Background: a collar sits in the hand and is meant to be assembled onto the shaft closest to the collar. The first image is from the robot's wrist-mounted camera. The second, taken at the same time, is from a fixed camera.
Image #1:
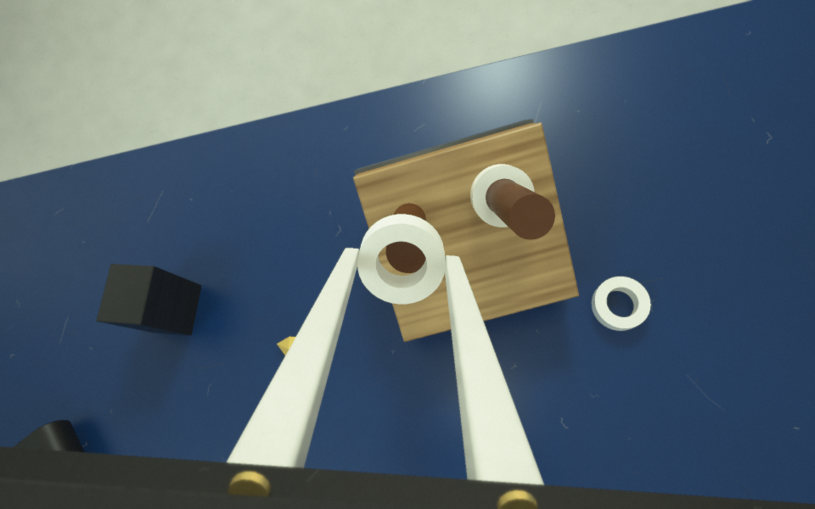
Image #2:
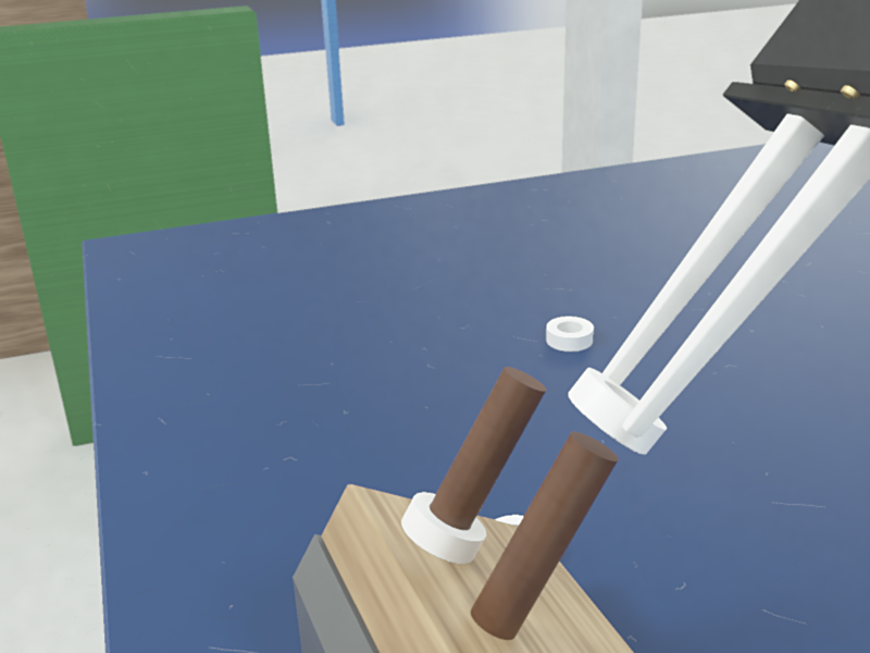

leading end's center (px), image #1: [402, 253]
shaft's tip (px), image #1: [408, 251]
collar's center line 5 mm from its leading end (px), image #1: [401, 259]
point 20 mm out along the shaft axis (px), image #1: [407, 266]
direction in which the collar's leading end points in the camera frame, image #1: [0.02, -0.39, 0.92]
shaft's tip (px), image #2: [594, 446]
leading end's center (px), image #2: [606, 423]
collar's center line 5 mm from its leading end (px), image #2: [617, 410]
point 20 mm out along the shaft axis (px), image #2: [628, 387]
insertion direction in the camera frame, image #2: [-0.45, 0.87, 0.21]
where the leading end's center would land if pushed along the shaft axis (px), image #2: [592, 447]
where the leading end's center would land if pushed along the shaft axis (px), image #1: [402, 248]

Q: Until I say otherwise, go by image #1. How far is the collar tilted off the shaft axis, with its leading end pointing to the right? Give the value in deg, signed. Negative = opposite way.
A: 1

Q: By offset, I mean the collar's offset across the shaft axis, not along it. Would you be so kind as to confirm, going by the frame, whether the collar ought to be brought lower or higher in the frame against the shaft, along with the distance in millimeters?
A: Lower, 1.2 mm

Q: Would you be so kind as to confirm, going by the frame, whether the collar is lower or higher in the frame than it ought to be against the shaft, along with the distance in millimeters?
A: Higher, 1.2 mm

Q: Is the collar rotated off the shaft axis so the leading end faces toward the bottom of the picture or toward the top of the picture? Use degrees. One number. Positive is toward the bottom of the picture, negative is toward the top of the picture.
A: -9

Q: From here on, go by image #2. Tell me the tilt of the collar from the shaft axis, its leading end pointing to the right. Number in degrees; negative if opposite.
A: -8
